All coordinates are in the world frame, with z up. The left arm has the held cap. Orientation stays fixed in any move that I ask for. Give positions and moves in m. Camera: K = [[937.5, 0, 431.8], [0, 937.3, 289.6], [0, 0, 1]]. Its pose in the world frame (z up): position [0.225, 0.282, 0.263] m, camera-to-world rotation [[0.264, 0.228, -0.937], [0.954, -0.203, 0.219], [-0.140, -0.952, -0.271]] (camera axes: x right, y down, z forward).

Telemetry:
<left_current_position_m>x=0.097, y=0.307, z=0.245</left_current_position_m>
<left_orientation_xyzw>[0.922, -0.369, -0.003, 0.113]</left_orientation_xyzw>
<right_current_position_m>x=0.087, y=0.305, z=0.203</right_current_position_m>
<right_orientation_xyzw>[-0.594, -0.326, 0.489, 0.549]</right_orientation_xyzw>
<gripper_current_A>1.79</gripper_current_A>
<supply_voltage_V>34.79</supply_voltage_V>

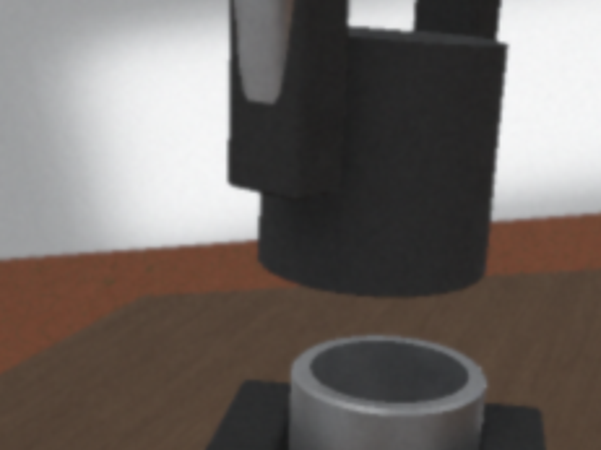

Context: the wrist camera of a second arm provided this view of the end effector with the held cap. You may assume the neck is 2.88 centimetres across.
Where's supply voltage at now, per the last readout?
34.79 V

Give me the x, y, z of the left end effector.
x=0.097, y=0.307, z=0.245

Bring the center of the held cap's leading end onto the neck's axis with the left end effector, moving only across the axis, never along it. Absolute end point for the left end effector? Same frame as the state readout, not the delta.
x=0.098, y=0.310, z=0.244
